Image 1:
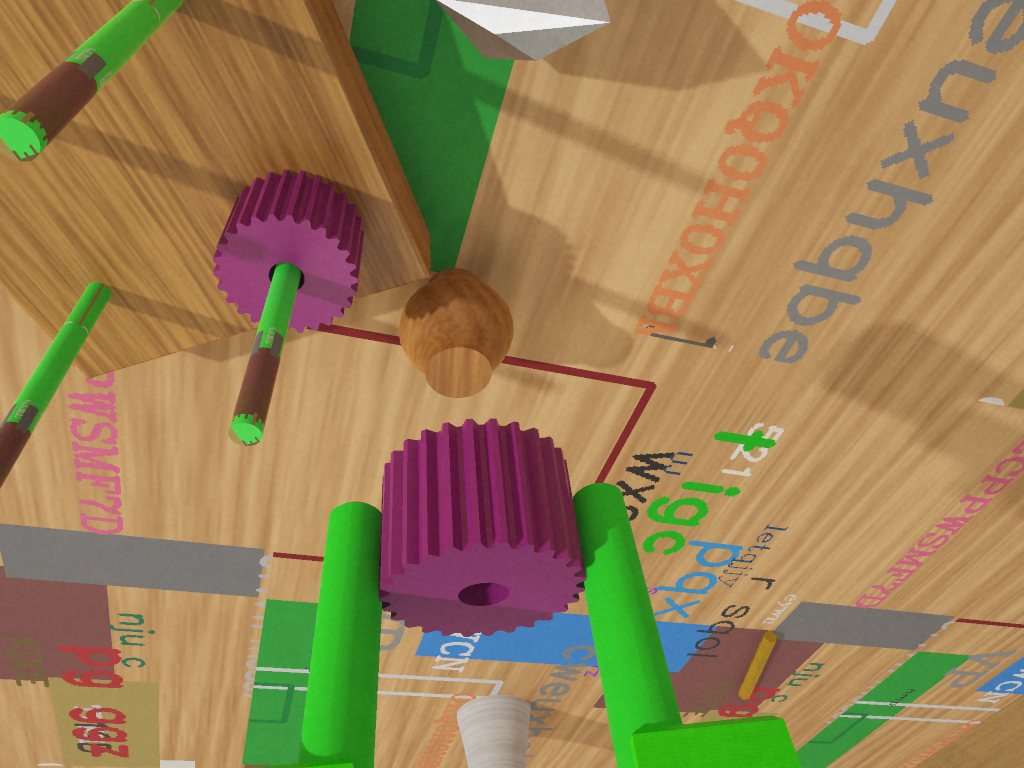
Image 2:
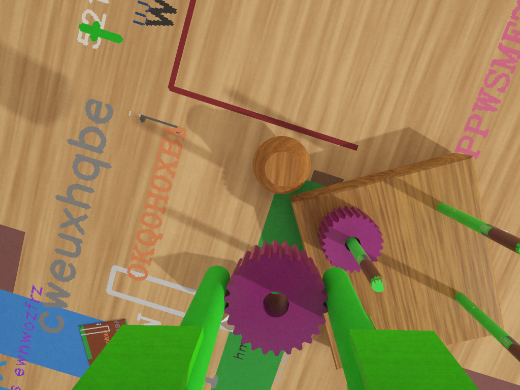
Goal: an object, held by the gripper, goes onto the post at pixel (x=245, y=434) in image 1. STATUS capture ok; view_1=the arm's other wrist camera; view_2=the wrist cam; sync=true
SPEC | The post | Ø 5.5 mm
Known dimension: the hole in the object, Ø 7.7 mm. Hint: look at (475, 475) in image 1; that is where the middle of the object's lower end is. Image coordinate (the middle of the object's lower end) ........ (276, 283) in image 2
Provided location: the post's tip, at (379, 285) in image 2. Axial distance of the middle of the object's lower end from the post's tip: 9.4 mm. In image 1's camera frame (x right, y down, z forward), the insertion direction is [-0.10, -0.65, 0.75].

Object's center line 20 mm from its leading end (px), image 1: (483, 586)
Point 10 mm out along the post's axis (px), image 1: (233, 479)
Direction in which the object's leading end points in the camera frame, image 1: [-0.10, -0.75, 0.66]
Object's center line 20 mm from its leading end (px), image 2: (275, 303)
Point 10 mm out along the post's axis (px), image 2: (387, 297)
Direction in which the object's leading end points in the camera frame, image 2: [0.04, -0.05, 1.00]
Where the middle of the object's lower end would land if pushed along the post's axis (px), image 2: (276, 272)
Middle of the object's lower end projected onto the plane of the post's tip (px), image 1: (473, 435)

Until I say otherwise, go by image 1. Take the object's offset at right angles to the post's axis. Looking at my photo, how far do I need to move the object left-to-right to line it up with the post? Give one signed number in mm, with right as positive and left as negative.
-38.6 mm

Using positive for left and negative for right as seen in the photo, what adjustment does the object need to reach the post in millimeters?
+38.6 mm

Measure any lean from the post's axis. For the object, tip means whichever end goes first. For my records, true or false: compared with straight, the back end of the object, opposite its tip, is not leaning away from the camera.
False

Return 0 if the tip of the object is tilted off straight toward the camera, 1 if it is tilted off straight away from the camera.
0

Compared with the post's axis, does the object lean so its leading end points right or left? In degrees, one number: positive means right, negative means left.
-2

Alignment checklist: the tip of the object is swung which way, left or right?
left
